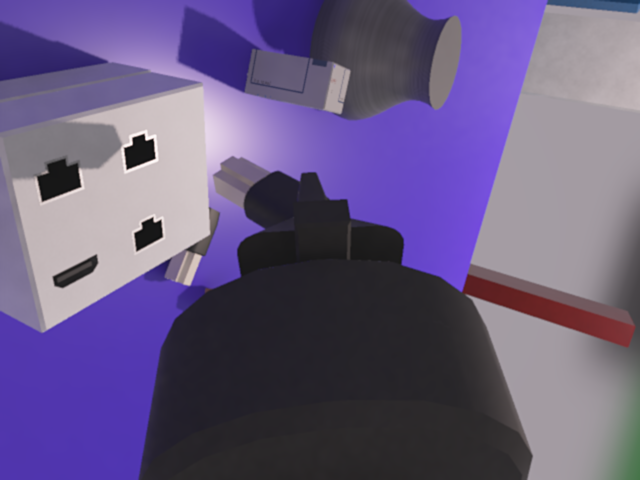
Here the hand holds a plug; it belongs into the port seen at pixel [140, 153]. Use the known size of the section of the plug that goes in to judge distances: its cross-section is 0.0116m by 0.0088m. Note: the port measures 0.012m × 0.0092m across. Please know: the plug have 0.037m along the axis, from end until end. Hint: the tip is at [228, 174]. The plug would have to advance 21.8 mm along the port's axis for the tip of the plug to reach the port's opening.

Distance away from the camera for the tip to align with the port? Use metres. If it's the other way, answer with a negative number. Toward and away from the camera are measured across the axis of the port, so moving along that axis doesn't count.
-0.0140

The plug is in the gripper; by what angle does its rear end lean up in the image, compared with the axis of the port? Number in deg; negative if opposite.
-10

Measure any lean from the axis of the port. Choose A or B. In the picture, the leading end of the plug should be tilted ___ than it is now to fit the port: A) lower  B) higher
A

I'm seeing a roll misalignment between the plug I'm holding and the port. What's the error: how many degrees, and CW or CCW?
15° CCW

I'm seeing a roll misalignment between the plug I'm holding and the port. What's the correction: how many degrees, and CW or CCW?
15° CW

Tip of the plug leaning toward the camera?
No

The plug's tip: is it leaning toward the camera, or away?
away

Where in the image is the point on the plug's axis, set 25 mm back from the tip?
[289, 208]

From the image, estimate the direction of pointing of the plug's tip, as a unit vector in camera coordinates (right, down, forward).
[-0.76, -0.44, 0.48]

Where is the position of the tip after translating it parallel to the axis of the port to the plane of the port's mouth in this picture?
[173, 158]
